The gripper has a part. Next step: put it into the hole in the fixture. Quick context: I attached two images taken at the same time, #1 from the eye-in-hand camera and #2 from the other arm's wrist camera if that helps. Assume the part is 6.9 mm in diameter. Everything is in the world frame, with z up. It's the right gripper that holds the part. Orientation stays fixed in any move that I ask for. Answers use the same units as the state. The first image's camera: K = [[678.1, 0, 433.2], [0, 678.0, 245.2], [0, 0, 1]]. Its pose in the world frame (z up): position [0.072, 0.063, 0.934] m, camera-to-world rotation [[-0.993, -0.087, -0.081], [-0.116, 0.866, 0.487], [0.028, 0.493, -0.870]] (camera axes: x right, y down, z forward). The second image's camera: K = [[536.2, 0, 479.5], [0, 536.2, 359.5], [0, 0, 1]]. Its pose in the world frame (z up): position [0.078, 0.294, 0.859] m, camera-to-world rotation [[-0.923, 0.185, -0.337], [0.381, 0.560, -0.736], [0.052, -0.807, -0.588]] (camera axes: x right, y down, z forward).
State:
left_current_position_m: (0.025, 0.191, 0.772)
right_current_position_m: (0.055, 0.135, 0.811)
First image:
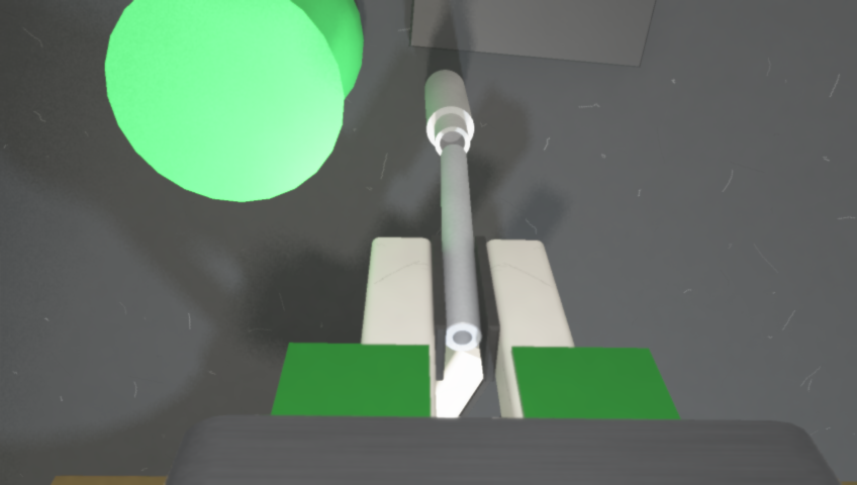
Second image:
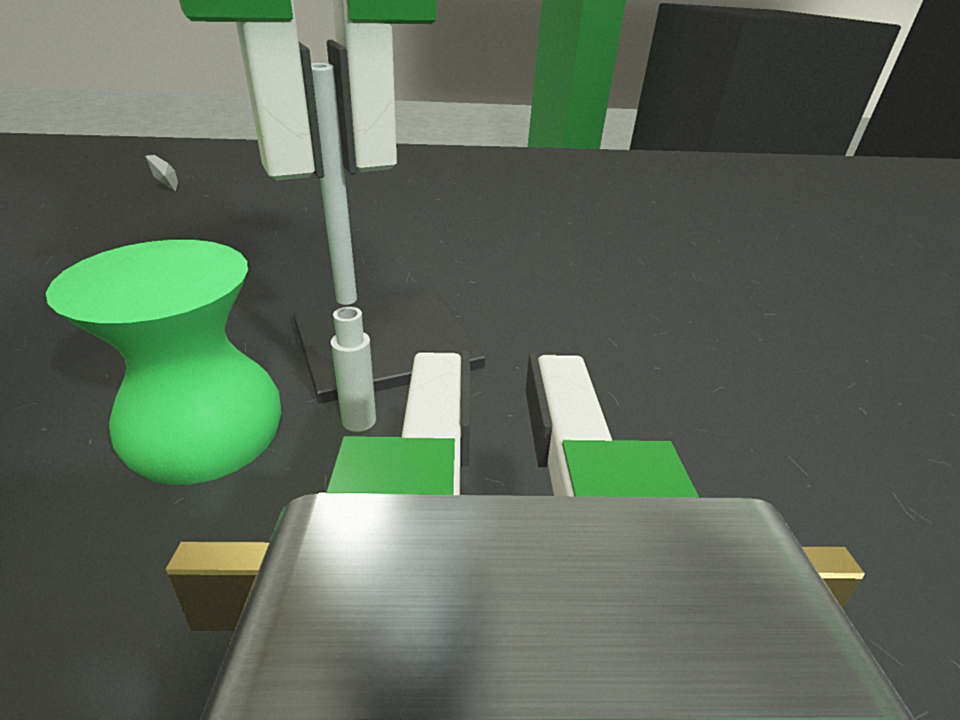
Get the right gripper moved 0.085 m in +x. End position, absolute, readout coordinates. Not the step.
(0.140, 0.135, 0.811)
